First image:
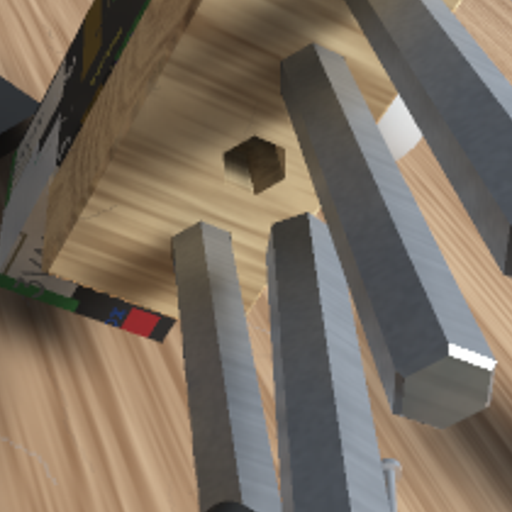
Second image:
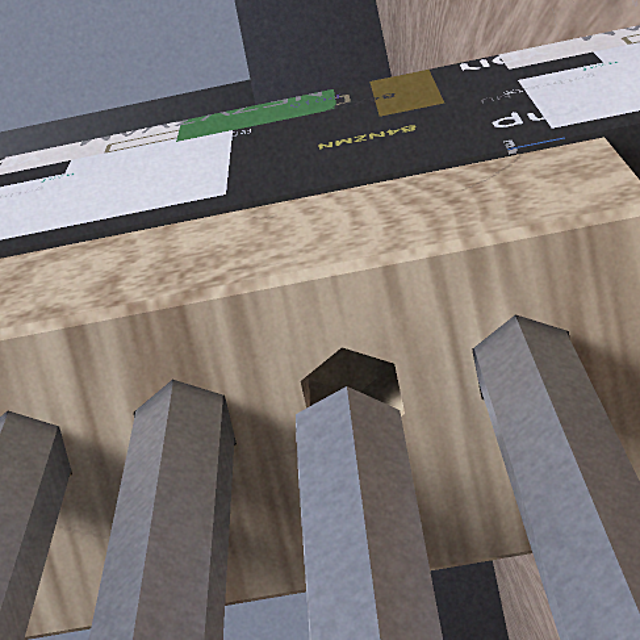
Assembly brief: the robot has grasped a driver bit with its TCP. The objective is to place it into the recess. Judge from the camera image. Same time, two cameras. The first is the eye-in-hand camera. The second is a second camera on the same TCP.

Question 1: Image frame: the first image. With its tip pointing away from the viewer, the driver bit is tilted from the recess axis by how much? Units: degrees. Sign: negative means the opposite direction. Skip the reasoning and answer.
5.2

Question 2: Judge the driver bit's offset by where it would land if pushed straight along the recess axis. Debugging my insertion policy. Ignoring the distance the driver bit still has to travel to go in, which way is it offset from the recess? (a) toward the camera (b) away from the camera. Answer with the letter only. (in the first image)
b

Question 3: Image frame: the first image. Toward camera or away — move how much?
2.1 mm toward the camera.

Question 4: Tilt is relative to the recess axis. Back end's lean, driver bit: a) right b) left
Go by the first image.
b

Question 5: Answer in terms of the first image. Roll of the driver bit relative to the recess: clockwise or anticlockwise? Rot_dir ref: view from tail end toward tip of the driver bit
clockwise
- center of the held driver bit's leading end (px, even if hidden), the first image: x=300, y=241
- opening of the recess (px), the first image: x=254, y=166
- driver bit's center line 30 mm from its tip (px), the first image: x=328, y=463
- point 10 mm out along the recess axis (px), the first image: x=267, y=216
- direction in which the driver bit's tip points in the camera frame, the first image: [0.03, -0.39, 0.92]
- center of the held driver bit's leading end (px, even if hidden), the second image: x=347, y=433
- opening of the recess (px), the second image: x=352, y=397
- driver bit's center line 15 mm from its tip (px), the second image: x=366, y=580
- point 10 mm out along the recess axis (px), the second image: x=359, y=458
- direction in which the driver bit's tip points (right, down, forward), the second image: [0.03, -0.39, 0.92]
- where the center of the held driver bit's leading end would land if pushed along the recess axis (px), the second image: x=339, y=357
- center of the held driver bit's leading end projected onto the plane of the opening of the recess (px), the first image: x=280, y=174
